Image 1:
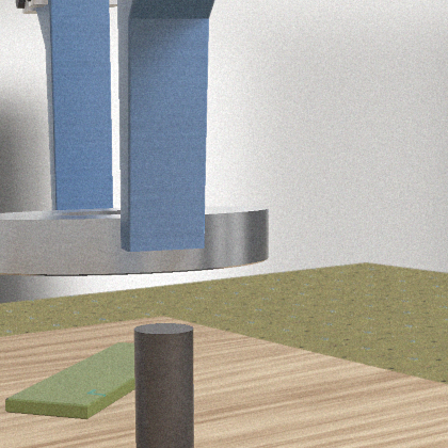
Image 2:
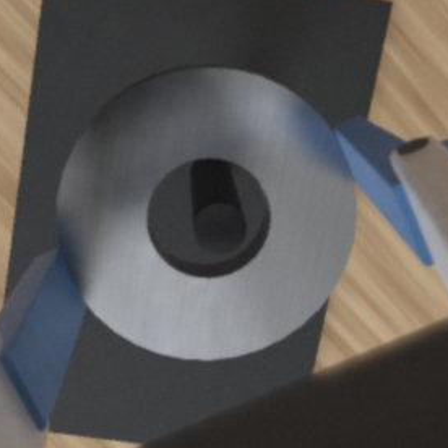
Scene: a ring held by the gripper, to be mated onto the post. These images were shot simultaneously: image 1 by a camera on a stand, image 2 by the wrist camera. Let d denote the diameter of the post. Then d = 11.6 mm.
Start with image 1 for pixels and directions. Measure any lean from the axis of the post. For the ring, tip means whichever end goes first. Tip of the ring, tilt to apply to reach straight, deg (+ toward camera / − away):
-3°
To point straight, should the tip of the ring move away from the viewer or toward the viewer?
away
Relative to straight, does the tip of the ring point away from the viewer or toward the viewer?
toward
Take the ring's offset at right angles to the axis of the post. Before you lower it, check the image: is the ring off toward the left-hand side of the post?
Yes
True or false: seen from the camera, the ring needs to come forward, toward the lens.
False
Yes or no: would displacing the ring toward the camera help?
No
